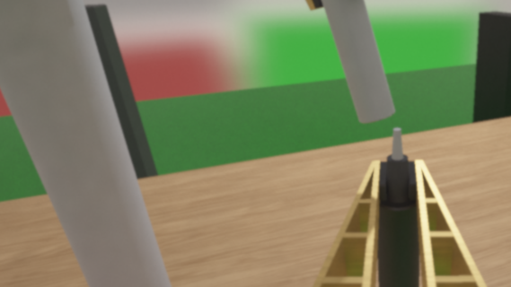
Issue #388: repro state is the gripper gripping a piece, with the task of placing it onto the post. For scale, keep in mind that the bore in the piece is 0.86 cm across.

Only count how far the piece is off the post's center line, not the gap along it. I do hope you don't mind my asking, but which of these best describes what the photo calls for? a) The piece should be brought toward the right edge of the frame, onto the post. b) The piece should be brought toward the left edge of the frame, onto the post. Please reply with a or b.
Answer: a
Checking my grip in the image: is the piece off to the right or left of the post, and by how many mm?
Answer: Left, 5.8 mm
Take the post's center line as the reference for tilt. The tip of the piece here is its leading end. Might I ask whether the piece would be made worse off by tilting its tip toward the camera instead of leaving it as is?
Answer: Yes
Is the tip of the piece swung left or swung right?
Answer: It's swung right.
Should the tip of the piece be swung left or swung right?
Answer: It should be swung left.
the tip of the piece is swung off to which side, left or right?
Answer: right
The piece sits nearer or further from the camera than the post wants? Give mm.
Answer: Further, 7.3 mm.
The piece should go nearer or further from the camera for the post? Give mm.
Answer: Nearer, 7.3 mm.
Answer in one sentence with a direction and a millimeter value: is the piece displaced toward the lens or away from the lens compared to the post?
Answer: It is displaced 7.3 mm away from the lens.
